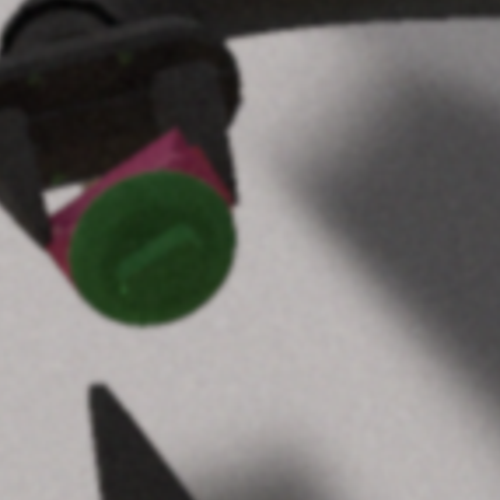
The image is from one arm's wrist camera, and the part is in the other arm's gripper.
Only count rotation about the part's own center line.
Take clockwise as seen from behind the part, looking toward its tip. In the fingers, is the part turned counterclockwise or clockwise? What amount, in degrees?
clockwise, 22°
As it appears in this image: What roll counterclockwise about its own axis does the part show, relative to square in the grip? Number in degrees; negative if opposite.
22
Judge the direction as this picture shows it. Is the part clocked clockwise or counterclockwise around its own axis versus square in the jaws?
counterclockwise
